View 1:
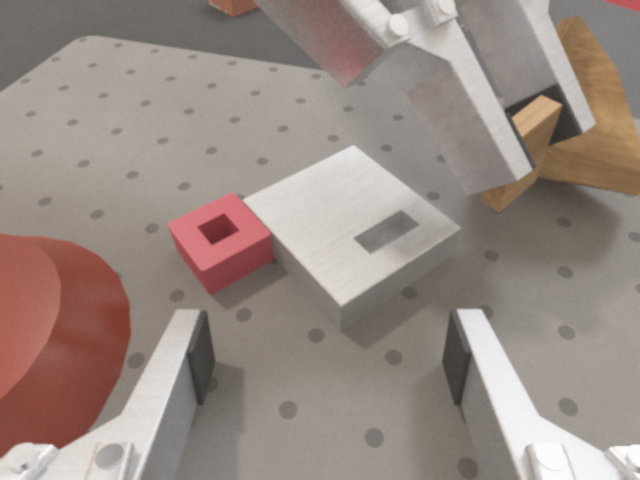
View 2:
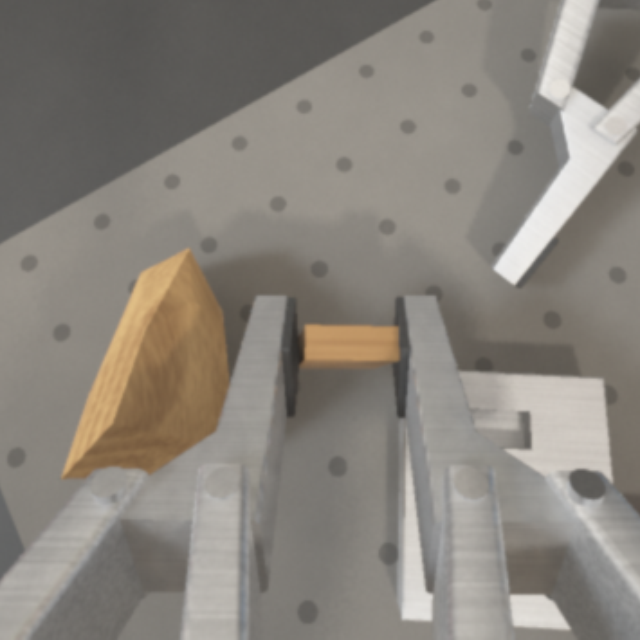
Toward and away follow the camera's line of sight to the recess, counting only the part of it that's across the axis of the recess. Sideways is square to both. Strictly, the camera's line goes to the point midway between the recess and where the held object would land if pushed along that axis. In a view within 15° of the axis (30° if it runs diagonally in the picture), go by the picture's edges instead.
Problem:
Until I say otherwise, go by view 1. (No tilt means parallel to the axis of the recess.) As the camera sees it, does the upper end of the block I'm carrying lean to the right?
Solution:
No
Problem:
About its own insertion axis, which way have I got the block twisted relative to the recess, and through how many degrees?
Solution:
Counterclockwise, through 3 degrees.
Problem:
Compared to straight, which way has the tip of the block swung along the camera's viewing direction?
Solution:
Away from the camera
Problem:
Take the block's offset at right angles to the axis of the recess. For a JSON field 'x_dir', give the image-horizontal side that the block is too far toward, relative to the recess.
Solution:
right
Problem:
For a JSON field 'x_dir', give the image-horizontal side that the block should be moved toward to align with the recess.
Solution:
left
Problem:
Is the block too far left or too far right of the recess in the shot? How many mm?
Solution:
Right, 30.9 mm
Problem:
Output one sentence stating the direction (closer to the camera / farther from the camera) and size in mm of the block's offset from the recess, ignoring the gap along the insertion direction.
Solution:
The block is 22.1 mm farther from the camera.
